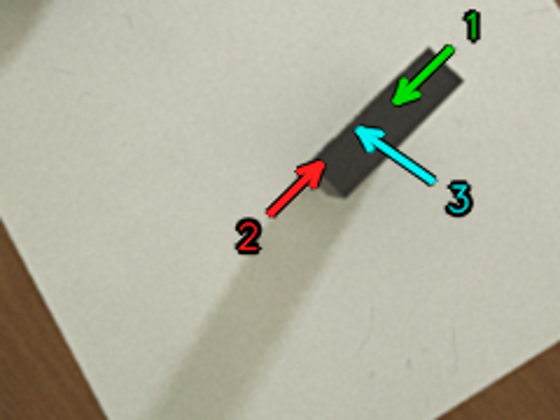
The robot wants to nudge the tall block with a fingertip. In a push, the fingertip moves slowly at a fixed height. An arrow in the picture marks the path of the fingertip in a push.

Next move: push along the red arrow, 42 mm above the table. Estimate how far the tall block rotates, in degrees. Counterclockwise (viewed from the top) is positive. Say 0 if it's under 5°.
0
